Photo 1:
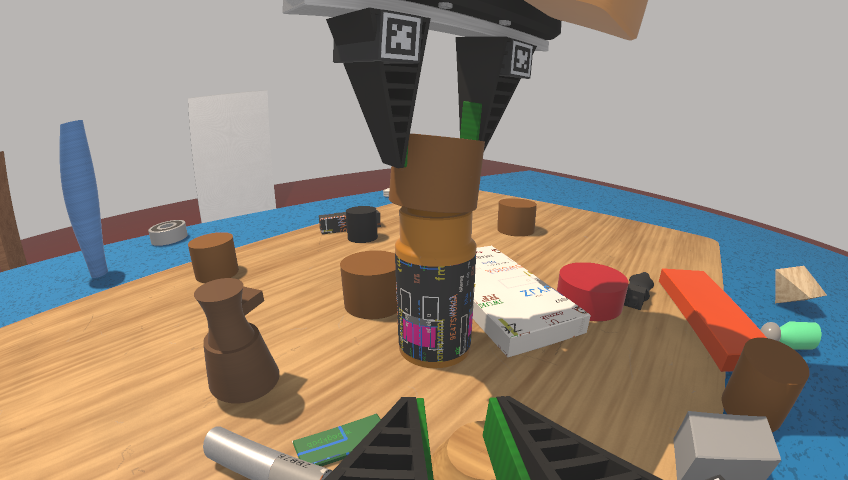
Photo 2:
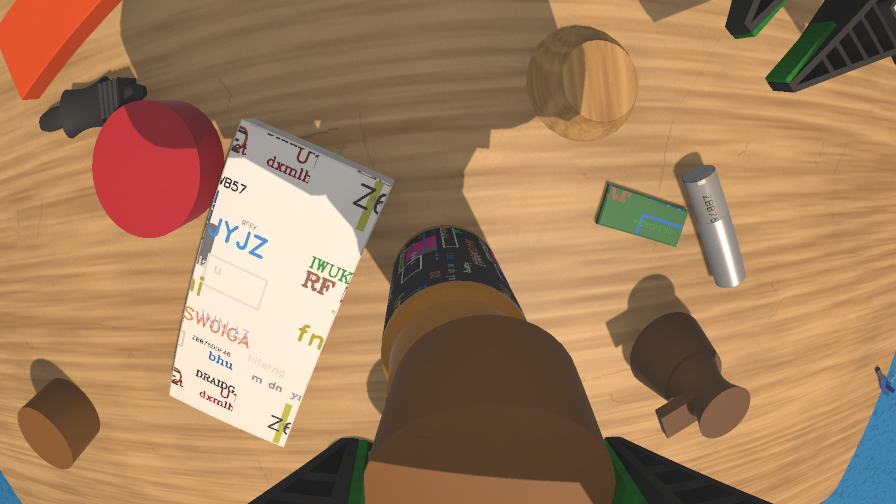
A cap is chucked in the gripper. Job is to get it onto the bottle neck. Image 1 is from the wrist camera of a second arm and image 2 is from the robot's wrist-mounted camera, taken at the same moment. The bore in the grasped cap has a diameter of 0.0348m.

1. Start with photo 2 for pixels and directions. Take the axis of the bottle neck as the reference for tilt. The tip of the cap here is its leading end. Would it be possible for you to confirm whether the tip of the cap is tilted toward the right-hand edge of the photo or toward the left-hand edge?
It is tilted toward the right-hand edge.

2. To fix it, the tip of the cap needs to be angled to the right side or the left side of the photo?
It needs to be angled to the left side.

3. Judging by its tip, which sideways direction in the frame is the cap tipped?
Right

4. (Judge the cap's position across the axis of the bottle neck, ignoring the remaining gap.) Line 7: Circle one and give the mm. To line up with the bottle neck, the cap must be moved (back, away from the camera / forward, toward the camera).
Back, away from the camera, 1.1 mm

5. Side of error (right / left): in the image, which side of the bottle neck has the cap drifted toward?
Right

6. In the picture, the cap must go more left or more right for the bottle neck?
More left

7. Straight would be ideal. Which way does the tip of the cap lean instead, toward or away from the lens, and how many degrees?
Away from the lens, 3°

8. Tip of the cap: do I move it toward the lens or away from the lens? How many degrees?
Toward the lens, 3°

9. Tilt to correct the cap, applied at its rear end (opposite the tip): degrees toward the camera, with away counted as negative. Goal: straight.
-3°
